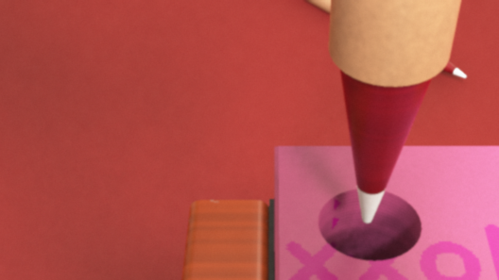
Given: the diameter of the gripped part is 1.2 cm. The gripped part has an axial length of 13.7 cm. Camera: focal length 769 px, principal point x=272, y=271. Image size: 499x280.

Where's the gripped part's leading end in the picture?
x=367, y=219
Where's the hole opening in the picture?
x=369, y=223
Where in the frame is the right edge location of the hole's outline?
x=421, y=229
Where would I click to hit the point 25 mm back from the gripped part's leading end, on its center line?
x=388, y=53
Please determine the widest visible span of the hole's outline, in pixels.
104 px
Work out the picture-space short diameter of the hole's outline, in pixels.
71 px
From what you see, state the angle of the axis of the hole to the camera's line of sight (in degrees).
46 deg
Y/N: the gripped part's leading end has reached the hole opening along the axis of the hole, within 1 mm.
yes
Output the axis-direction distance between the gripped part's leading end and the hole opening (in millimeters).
0.6 mm
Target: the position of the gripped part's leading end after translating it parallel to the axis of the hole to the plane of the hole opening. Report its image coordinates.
x=366, y=222
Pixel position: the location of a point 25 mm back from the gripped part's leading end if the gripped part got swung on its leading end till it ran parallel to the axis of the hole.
x=389, y=41
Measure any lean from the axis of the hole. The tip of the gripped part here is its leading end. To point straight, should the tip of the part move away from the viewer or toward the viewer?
toward
